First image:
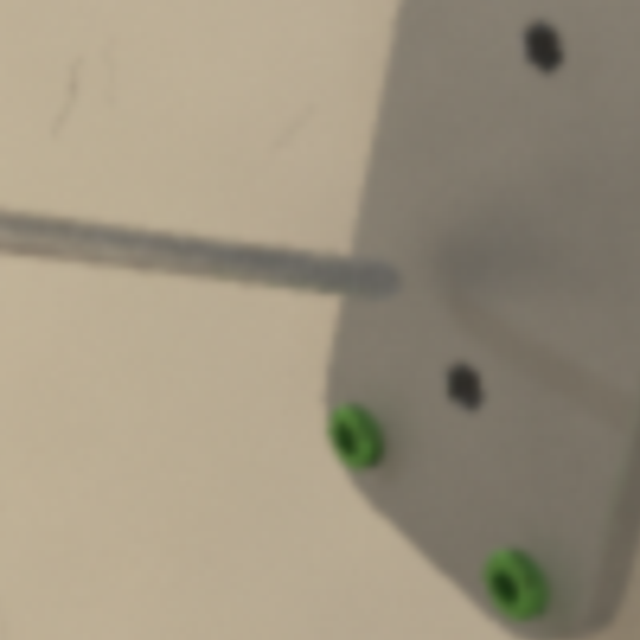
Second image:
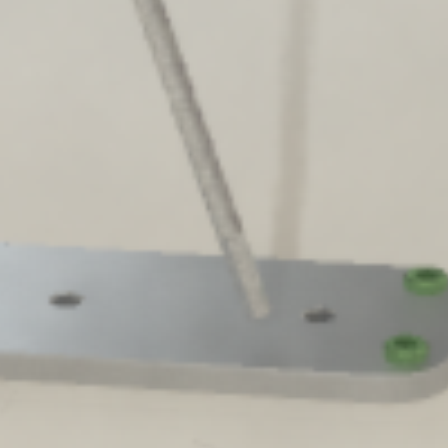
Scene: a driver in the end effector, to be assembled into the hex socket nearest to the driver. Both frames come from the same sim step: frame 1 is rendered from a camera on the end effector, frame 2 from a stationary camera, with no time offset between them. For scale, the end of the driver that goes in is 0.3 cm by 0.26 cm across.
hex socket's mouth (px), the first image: (464, 387)
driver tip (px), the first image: (387, 281)
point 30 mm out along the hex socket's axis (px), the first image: (110, 456)
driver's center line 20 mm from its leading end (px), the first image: (192, 255)
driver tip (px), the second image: (259, 315)
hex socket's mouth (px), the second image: (318, 315)
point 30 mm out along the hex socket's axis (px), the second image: (318, 62)
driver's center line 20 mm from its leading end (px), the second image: (200, 148)
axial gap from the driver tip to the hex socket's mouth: 2.7 mm
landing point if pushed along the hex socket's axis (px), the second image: (259, 337)
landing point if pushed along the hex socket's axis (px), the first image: (417, 275)
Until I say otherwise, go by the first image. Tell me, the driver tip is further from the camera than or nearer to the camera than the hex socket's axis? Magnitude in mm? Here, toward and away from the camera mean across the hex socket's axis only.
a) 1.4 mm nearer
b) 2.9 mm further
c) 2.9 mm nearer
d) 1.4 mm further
d
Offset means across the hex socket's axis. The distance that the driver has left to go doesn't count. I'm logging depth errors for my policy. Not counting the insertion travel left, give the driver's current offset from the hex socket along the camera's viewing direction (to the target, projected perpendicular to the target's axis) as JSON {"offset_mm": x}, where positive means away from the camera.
{"offset_mm": 1.4}
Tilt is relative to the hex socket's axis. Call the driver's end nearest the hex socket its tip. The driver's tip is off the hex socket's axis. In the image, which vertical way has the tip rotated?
Down
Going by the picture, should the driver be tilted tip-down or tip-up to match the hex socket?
tip-up
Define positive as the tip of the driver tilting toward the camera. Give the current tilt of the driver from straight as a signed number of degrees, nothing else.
-15.3
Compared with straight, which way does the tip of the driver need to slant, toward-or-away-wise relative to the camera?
Toward the camera
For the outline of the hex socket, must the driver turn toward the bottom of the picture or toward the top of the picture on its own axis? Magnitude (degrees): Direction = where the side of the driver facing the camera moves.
Can't tell exactly from this view: somewhere between 31.0° up and 25.0° down. A closer look or another angle would help.
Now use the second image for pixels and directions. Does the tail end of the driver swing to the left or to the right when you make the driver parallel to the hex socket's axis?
right
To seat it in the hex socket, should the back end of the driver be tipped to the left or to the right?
right
